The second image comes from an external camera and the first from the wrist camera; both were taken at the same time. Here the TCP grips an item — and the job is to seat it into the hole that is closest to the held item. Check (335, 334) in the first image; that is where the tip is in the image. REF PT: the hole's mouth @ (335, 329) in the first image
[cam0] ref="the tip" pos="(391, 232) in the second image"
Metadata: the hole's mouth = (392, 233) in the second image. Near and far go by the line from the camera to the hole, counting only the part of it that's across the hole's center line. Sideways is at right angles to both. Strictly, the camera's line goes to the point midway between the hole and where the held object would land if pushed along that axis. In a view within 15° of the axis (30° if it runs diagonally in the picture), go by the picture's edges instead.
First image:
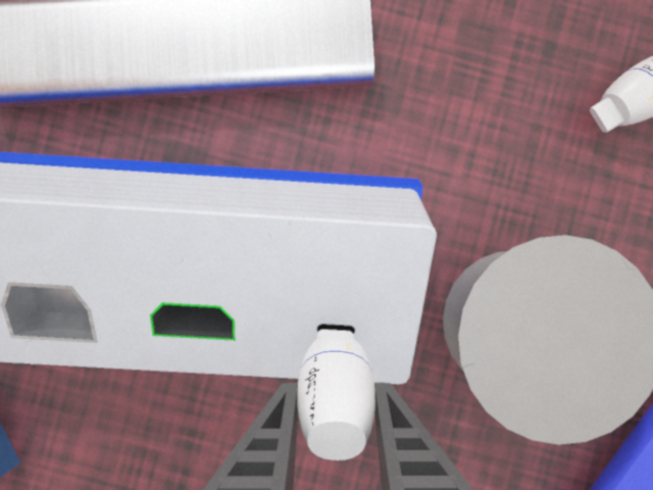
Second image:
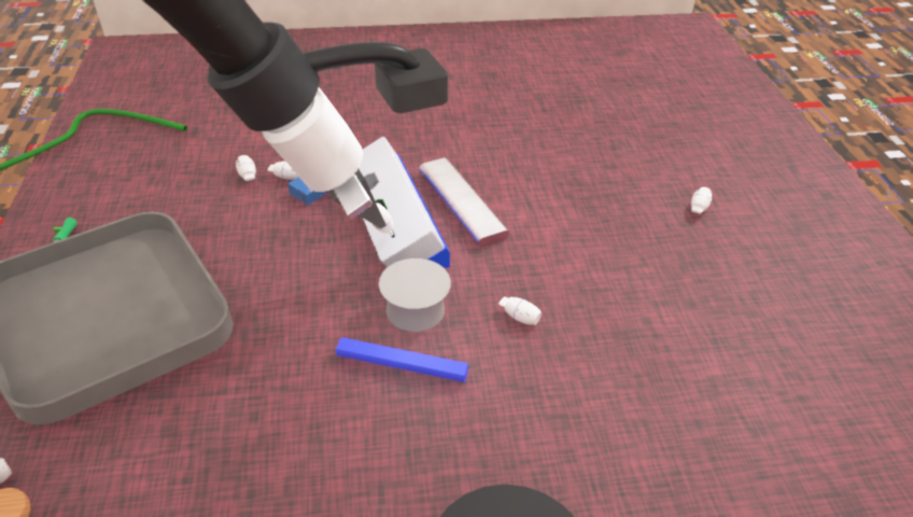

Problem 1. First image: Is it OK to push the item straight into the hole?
Yes. It's lined up and straight, so guide it straight in.
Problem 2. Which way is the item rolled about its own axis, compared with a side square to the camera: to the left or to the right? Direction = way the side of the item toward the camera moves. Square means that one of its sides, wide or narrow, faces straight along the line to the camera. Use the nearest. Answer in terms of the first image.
right
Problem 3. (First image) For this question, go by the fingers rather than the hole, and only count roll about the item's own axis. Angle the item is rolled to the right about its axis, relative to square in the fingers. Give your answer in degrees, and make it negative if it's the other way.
5
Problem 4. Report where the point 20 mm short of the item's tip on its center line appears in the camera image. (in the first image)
(336, 393)
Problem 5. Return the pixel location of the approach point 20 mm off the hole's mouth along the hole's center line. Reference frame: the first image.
(336, 387)
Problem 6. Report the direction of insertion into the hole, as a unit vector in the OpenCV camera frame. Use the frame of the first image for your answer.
[0.01, -0.45, 0.89]
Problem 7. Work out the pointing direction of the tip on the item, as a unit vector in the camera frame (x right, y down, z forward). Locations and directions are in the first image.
[0.01, -0.45, 0.89]
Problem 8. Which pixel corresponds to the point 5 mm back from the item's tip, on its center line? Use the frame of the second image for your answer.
(388, 228)
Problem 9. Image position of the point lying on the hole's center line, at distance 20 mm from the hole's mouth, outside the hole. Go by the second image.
(380, 218)
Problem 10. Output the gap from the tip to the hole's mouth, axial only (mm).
1.9 mm
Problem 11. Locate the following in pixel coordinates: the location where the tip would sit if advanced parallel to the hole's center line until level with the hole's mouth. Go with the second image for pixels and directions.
(392, 233)
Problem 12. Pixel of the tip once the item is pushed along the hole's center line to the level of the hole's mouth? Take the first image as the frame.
(335, 329)
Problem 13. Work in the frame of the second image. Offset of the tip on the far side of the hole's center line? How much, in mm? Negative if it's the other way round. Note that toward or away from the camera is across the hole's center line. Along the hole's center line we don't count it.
0.1
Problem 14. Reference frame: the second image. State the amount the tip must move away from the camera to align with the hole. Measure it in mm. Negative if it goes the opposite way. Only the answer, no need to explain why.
-0.1
